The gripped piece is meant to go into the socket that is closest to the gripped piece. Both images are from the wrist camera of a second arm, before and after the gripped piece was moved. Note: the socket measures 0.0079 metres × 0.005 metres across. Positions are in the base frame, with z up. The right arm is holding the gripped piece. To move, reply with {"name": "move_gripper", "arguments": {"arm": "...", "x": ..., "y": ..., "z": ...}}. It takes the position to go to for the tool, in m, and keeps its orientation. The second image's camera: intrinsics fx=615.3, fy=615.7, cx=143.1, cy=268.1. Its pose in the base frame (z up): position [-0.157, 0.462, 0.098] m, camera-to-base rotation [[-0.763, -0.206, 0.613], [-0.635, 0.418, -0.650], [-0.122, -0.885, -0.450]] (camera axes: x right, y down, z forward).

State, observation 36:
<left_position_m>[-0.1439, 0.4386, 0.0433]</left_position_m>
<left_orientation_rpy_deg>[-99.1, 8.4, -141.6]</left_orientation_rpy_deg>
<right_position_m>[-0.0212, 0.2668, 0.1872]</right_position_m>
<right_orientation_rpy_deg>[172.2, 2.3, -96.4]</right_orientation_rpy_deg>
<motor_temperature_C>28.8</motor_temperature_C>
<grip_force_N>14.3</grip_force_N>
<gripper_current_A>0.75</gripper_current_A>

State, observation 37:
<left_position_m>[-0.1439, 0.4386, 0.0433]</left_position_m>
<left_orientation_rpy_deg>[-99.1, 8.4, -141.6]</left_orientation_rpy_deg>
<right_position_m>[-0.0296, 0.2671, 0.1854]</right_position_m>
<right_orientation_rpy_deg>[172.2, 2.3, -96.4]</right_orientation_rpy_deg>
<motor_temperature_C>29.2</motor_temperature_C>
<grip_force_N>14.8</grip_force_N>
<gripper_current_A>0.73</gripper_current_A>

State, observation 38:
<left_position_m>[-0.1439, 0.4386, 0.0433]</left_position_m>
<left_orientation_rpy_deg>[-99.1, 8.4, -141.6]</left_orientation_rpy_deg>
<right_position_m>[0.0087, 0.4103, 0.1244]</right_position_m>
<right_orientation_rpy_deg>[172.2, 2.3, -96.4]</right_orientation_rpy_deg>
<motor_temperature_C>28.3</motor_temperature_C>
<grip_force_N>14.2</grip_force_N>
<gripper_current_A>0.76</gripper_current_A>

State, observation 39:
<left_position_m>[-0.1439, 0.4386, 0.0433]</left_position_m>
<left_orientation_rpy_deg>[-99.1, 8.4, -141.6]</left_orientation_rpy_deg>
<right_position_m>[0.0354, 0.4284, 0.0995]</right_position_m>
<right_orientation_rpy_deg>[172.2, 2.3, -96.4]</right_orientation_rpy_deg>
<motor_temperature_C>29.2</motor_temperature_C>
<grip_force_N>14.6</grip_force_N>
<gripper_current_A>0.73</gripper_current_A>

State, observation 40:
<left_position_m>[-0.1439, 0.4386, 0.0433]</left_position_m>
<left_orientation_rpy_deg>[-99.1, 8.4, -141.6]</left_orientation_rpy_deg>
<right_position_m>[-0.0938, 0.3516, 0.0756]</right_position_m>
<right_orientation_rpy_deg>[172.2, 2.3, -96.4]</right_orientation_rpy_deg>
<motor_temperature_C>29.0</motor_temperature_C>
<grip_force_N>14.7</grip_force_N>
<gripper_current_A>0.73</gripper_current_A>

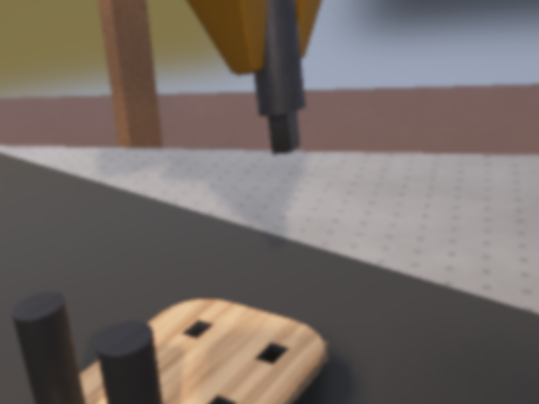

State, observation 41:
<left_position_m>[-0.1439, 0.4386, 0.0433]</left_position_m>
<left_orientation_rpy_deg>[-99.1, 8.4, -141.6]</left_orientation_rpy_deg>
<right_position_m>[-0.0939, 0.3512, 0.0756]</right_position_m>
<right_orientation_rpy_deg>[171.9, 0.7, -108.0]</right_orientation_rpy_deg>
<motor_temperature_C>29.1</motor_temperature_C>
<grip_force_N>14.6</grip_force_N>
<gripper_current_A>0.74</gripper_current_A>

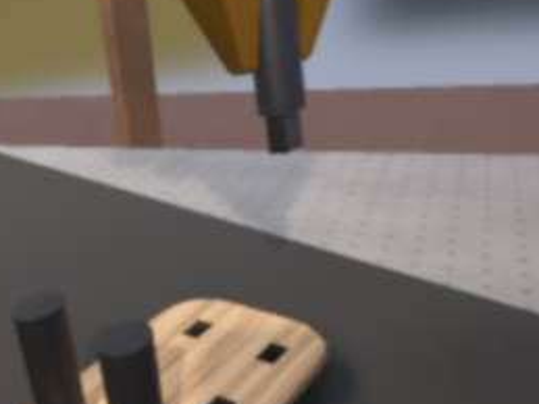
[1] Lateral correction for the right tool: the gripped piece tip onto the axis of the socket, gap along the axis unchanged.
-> {"name": "move_gripper", "arguments": {"arm": "right", "x": -0.0891, "y": 0.3513, "z": 0.0756}}

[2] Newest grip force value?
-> 14.6 N

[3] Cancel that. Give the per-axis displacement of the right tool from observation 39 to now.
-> [-0.1293, -0.0772, -0.0239]

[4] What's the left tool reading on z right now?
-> 0.0433

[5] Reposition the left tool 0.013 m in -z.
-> {"name": "move_gripper", "arguments": {"arm": "left", "x": -0.1439, "y": 0.4386, "z": 0.0303}}
